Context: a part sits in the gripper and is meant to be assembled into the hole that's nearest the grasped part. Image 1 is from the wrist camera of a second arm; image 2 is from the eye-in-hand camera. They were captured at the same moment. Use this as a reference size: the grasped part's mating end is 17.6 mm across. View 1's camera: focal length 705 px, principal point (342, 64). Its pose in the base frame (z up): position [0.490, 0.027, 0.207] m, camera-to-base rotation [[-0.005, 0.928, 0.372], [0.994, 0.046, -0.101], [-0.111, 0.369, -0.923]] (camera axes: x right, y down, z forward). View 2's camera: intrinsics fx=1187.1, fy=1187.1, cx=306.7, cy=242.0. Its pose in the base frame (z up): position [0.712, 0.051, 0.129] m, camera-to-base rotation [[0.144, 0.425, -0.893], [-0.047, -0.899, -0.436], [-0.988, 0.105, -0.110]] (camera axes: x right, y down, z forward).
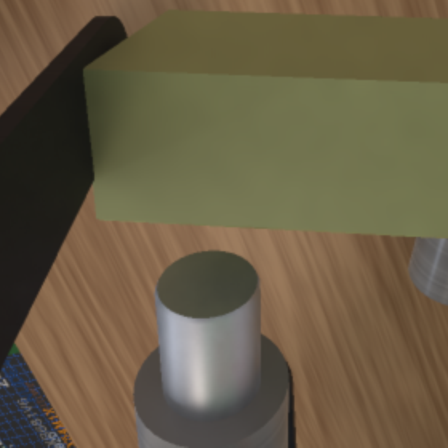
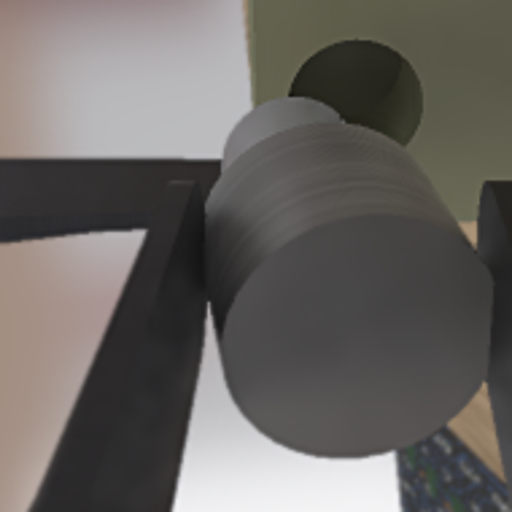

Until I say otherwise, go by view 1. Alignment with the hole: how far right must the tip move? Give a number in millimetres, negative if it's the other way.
4.8

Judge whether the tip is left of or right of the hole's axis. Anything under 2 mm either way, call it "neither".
Left

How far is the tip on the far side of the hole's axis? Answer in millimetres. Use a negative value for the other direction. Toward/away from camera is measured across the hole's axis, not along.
-9.0

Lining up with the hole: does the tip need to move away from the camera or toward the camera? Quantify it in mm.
9.0 mm away

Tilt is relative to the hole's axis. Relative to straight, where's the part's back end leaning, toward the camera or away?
It's leaning away from the camera.

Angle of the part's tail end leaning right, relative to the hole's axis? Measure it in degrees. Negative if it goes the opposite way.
0
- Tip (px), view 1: (207, 282)
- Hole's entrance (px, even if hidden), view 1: (232, 186)
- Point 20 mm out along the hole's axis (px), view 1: (235, 284)
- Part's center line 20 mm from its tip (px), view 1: (211, 369)
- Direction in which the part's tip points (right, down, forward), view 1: [0.04, -0.91, -0.40]
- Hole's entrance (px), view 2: (355, 106)
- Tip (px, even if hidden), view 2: (288, 158)
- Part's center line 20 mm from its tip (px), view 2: (316, 226)
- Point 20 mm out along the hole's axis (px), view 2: (370, 159)
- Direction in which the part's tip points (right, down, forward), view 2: [-0.17, -0.46, 0.87]
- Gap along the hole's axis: 13.0 mm
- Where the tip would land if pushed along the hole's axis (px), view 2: (284, 124)
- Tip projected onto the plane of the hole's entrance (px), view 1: (204, 213)
